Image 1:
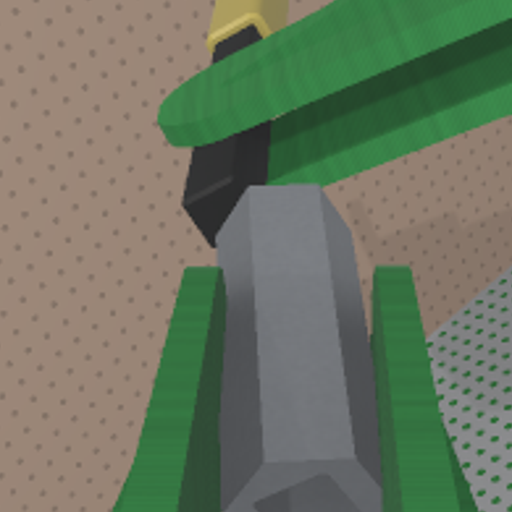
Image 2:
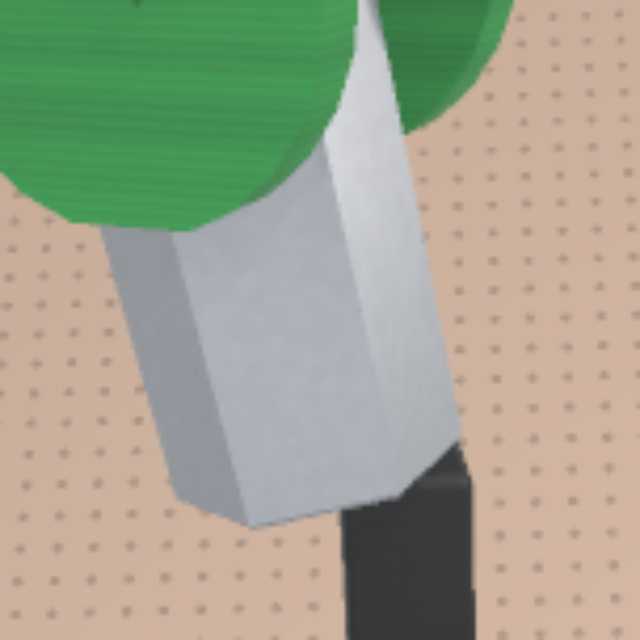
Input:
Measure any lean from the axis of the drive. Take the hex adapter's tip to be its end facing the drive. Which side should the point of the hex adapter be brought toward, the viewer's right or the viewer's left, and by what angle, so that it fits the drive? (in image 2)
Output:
The viewer's left, 10°
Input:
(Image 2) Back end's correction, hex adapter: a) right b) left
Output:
a
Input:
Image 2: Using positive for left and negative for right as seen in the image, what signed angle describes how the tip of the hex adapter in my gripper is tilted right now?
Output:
-10°
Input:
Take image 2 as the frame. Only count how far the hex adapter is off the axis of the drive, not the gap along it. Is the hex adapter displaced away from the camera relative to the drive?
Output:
No
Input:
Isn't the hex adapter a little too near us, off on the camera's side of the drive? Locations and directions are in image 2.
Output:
Yes
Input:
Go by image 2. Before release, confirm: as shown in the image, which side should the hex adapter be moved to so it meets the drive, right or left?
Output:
Right
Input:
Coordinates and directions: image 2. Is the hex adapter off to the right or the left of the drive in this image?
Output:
The left
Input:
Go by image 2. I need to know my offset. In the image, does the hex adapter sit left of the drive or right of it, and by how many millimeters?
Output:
Left of it, 4.0 mm
